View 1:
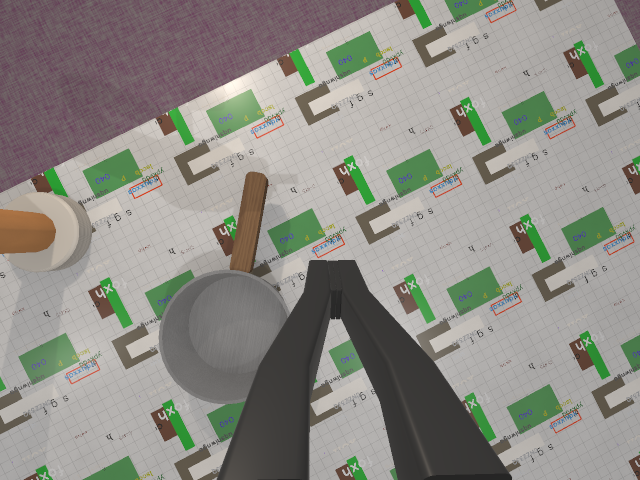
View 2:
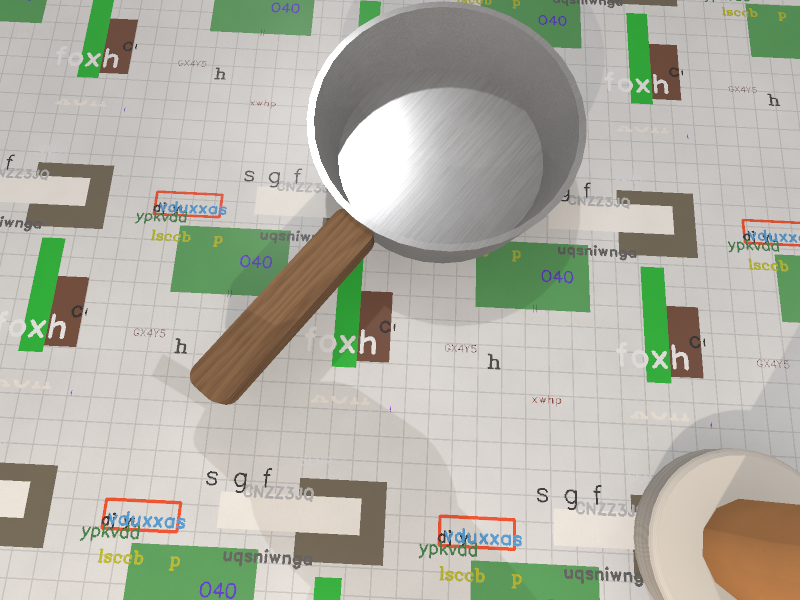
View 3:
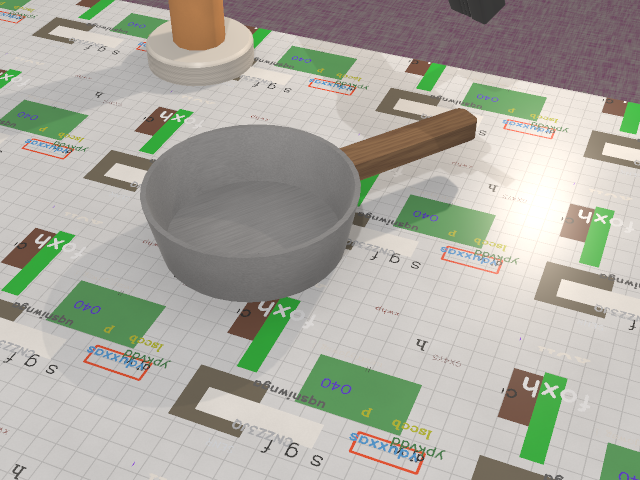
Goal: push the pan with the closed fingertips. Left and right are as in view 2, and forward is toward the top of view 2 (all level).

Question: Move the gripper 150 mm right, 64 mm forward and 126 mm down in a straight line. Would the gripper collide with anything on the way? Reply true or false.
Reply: false
